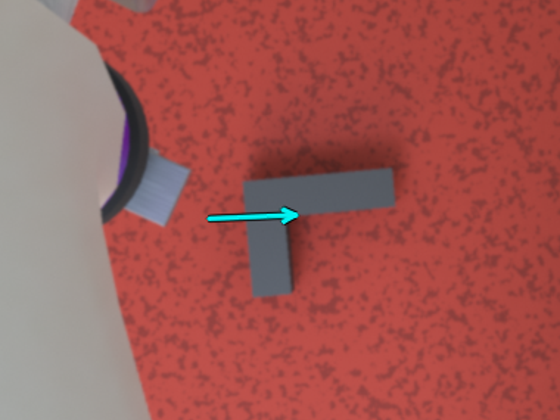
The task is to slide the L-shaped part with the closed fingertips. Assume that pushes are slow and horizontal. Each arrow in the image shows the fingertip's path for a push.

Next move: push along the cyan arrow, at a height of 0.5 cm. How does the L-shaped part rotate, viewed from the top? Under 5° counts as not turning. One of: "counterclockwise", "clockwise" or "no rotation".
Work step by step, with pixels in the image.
The push goes from [209, 218] to [295, 215].
In the image, it goes mostly right.
The center of mass is at [303, 214].
The push's line passes through the center of mass.
Pushing right, through the center of mass, slides it with almost no turn.
Answer: no rotation
